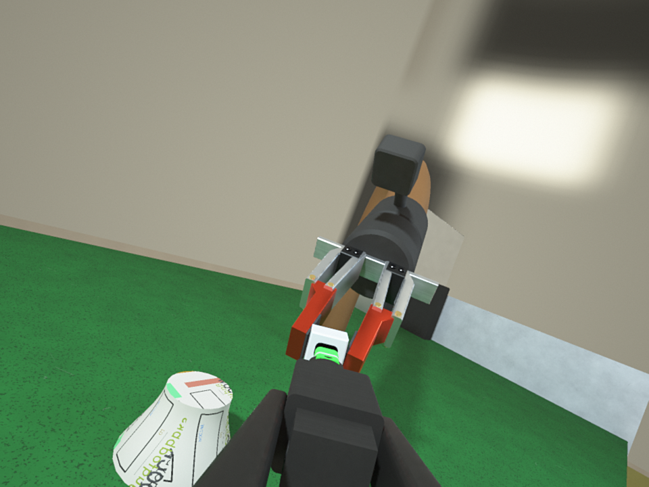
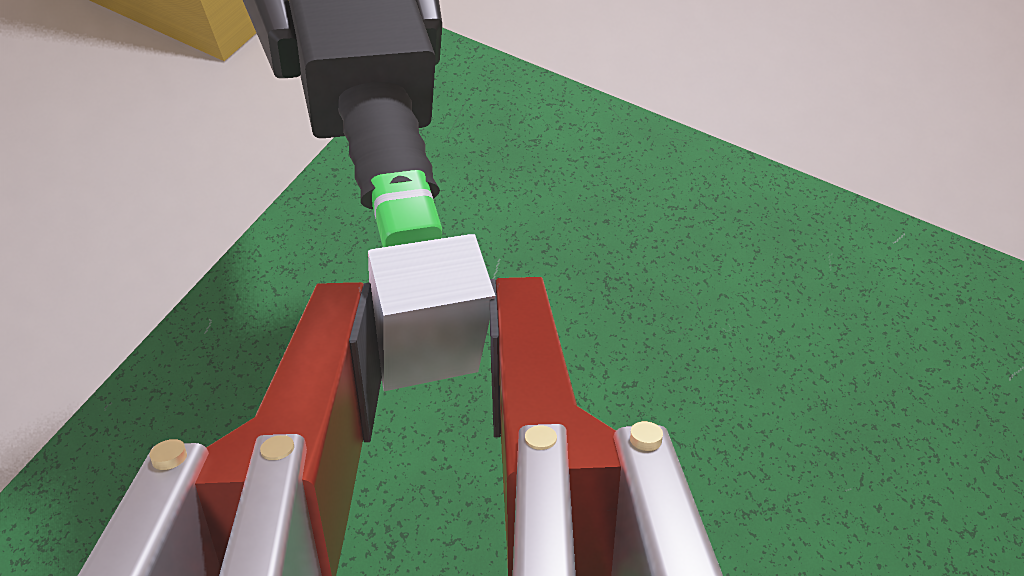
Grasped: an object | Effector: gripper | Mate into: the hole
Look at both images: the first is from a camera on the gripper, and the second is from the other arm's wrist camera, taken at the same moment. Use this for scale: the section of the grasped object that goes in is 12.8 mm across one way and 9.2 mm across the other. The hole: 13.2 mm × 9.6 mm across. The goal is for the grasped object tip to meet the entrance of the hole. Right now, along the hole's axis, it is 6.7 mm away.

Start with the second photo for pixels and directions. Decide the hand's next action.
It's lined up and straight, so push it straight in.
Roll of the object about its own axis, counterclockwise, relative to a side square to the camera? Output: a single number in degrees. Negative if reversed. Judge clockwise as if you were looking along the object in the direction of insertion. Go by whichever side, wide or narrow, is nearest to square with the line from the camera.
11
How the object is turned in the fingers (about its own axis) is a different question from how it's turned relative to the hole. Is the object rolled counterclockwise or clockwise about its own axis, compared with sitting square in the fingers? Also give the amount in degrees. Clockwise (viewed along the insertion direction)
0°
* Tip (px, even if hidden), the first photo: [325, 356]
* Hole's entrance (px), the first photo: [325, 352]
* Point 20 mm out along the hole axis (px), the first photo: [326, 365]
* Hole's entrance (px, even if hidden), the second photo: [420, 266]
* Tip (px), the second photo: [413, 241]
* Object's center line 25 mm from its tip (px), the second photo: [389, 157]
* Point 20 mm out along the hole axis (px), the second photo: [400, 195]
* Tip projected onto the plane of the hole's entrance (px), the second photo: [420, 266]
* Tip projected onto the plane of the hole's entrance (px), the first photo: [325, 352]
